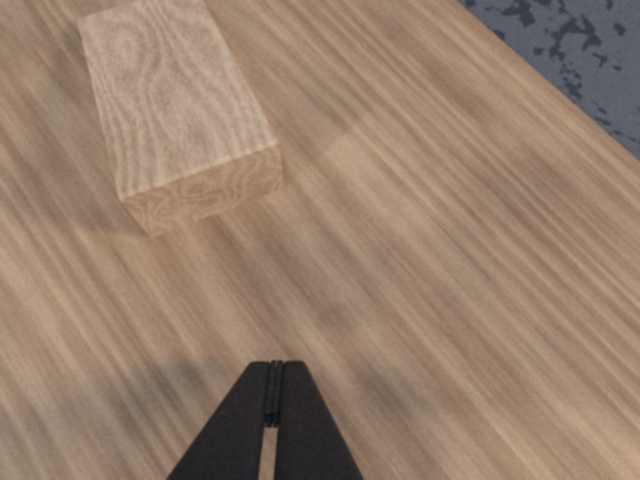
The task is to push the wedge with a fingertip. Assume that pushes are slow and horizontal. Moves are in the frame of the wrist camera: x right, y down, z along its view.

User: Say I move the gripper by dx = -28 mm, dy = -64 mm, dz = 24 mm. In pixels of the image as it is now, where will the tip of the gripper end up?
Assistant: (200, 161)

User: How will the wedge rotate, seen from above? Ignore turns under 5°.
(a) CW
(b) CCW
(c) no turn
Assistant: c

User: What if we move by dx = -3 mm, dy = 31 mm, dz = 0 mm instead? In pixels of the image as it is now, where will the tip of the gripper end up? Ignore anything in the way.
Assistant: (266, 471)

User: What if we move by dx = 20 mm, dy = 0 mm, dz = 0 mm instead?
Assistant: (344, 367)
